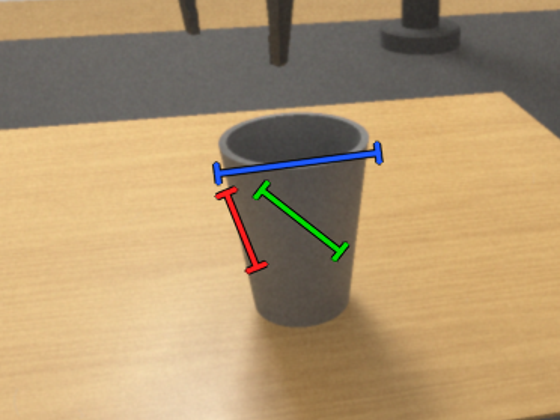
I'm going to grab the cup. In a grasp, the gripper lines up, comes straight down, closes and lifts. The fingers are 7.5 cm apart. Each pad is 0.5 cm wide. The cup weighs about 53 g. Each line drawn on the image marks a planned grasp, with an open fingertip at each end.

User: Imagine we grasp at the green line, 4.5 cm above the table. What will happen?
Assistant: It's held firmly, and lifts cleanly.
